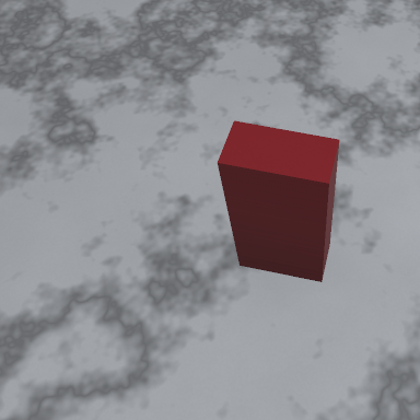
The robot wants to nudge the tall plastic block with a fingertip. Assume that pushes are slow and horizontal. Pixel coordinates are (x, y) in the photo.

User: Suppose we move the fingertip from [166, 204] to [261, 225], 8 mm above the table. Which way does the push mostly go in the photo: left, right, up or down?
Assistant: right

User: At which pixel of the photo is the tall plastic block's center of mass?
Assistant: [283, 210]

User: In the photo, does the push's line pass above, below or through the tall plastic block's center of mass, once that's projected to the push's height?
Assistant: Above it

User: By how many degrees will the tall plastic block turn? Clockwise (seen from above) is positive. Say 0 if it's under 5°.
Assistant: 25
